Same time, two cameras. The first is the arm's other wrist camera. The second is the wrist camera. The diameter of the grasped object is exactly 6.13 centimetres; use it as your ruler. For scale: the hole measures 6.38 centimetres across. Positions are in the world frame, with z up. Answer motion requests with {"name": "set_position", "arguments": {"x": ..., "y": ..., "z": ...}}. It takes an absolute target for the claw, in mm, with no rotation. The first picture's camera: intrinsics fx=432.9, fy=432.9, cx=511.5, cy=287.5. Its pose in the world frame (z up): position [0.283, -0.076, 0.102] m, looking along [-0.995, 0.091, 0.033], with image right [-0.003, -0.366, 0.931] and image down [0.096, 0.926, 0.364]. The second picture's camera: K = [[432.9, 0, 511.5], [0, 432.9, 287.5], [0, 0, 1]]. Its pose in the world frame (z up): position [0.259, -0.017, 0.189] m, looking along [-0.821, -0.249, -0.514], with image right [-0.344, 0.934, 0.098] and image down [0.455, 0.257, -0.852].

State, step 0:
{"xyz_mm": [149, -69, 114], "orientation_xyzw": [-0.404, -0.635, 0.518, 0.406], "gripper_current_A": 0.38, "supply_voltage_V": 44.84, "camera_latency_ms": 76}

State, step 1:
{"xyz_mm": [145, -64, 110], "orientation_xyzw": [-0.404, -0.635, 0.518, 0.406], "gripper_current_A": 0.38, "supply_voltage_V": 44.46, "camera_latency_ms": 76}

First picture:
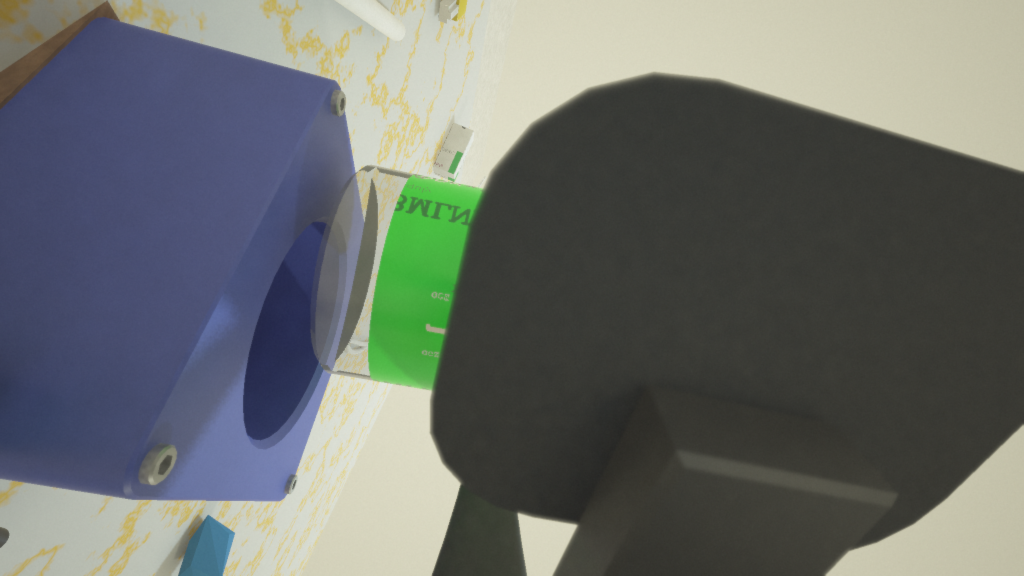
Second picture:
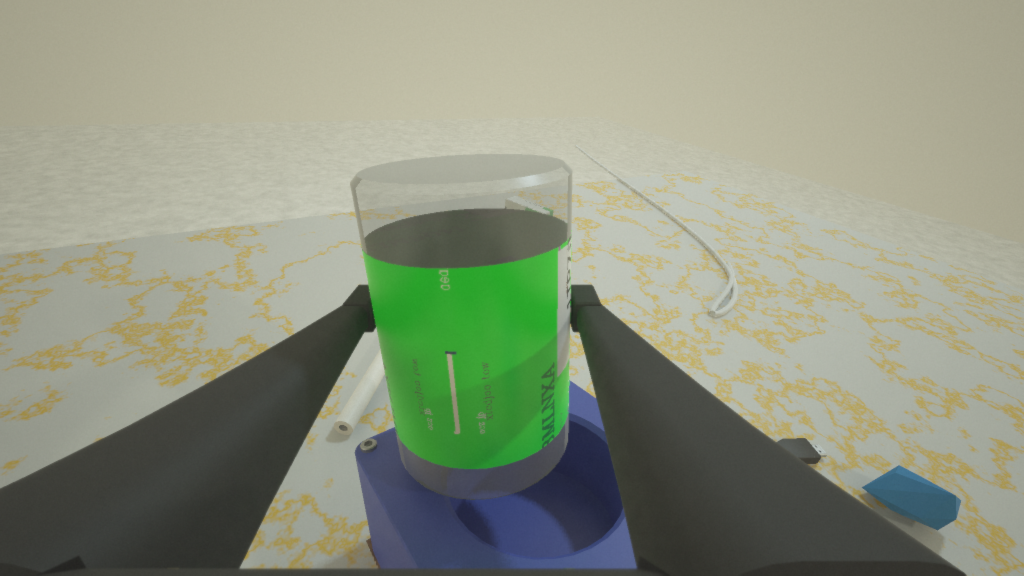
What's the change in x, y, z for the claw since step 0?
[-4, 5, -4]
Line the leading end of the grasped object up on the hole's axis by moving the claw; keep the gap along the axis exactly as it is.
{"name": "set_position", "arguments": {"x": 146, "y": -44, "z": 113}}
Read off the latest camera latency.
76 ms
